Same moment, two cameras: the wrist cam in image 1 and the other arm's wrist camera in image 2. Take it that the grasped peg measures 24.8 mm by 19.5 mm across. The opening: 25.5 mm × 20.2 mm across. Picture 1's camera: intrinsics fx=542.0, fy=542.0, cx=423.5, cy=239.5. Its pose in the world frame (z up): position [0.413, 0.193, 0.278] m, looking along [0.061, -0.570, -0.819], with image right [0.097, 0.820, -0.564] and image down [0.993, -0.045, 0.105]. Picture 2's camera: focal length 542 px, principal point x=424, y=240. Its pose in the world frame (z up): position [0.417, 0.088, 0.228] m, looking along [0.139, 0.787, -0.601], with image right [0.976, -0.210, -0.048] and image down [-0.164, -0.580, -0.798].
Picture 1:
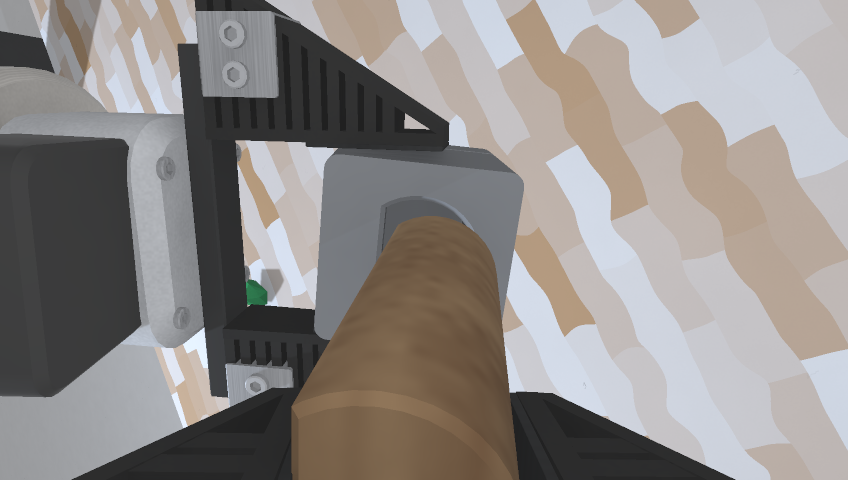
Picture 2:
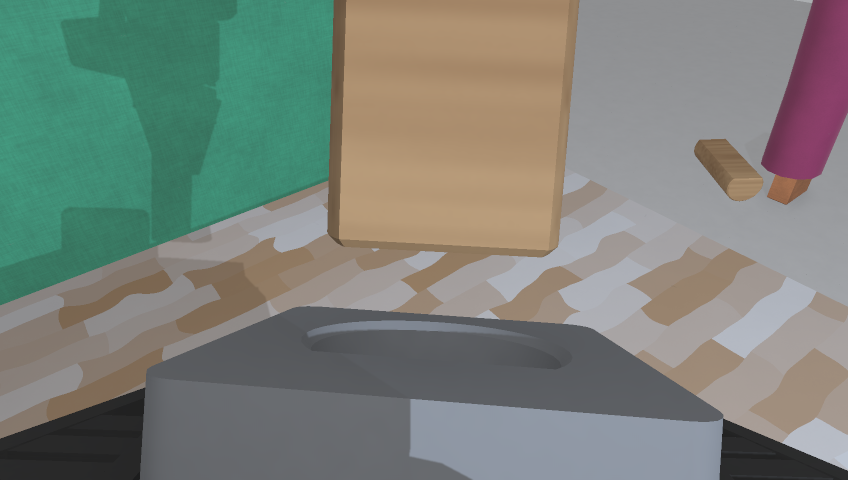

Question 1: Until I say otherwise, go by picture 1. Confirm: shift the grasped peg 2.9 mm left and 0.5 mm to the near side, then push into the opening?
Not yet. Tilt the grasped peg's back end 7° right, pivoting on its leading end. Roll it 3° clockwise, as seen from its back end. Then make that move, and push it straight in.
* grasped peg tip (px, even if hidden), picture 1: x=432, y=277
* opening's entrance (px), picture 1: x=415, y=259
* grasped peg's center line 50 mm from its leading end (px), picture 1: x=395, y=433
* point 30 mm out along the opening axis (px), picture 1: x=420, y=319
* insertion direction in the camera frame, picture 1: [-0.04, -0.28, 0.96]
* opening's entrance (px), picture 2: x=436, y=342
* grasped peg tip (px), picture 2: x=441, y=243
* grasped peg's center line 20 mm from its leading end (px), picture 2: x=452, y=54
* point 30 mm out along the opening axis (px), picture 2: x=454, y=54
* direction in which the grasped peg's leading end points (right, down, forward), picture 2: [-0.05, 0.99, 0.13]
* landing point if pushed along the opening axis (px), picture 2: x=435, y=337
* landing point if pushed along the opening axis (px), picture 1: x=429, y=260
